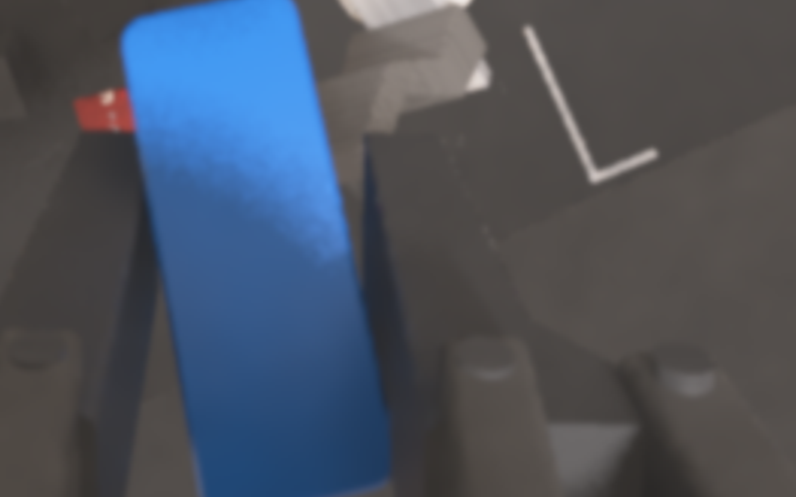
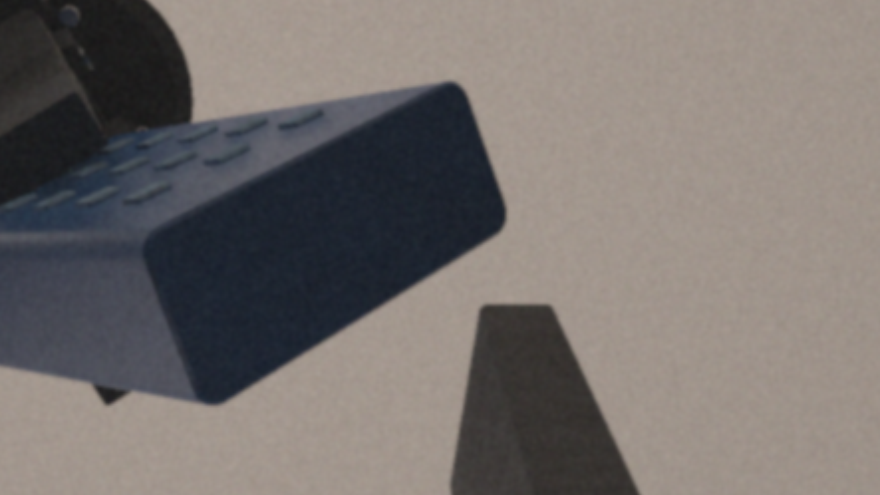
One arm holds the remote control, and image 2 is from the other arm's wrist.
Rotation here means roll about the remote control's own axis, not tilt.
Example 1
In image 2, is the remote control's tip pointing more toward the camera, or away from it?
toward
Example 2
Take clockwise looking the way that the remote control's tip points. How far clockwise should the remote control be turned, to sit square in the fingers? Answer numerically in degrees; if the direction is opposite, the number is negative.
+12
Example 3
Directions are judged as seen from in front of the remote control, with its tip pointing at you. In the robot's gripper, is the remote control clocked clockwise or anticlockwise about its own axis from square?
clockwise
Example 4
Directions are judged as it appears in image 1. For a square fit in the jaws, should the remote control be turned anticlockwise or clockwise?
clockwise
